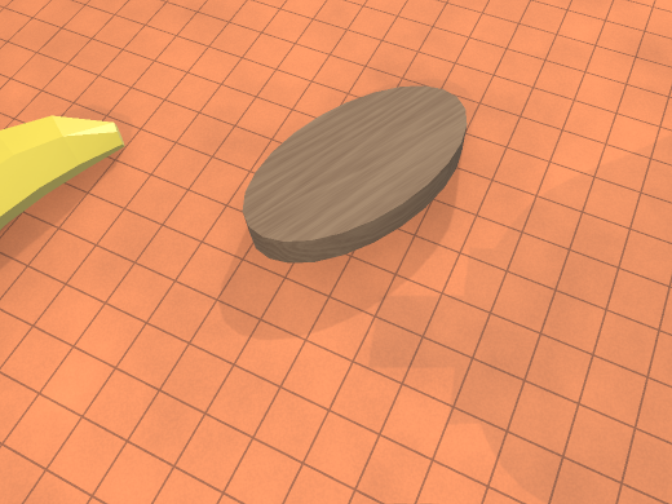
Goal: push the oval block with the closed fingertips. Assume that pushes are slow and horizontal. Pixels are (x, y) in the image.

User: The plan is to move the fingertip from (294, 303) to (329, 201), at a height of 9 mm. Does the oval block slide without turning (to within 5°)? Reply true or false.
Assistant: false
